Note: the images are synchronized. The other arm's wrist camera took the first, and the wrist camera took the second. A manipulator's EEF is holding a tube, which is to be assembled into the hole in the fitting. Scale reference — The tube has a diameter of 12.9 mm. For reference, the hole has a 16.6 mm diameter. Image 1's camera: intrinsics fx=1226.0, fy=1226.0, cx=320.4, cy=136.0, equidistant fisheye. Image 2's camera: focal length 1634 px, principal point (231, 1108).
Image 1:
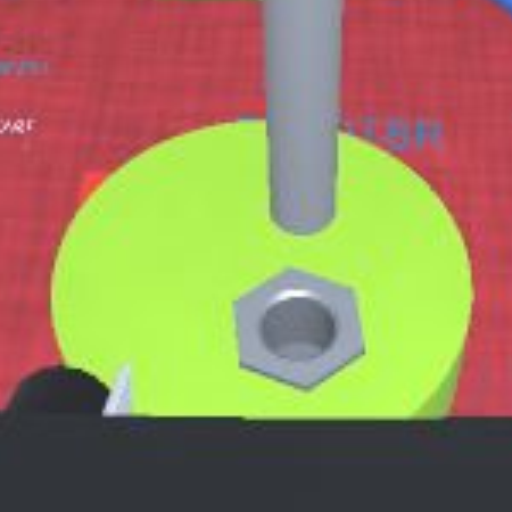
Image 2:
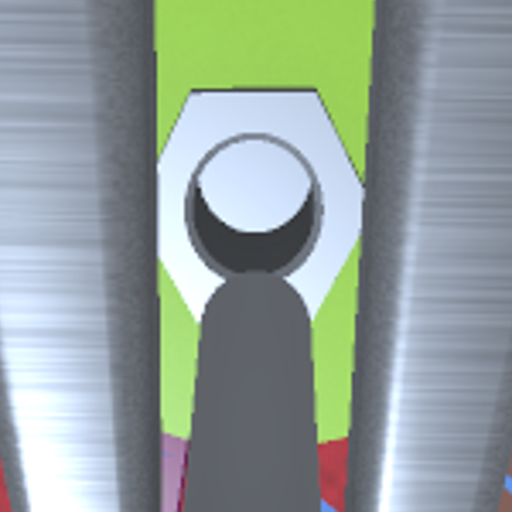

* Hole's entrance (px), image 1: (298, 324)
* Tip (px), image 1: (302, 209)
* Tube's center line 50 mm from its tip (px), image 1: (302, 22)
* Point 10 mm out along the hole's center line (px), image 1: (297, 300)
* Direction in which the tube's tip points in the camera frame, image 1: [-0.01, 0.65, 0.76]
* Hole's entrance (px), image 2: (253, 211)
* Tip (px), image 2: (255, 331)
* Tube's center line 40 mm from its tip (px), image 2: (253, 471)
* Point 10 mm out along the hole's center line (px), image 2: (253, 233)
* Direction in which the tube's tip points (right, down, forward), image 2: [0.02, -0.69, 0.73]
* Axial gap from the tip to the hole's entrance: 43 mm
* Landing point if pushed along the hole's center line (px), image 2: (258, 222)
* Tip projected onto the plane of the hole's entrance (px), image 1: (303, 327)
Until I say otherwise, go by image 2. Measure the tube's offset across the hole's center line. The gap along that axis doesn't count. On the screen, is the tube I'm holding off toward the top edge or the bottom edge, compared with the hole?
bottom
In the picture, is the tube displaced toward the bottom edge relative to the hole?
Yes
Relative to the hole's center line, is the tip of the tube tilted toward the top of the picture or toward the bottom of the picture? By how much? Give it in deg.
0 degrees
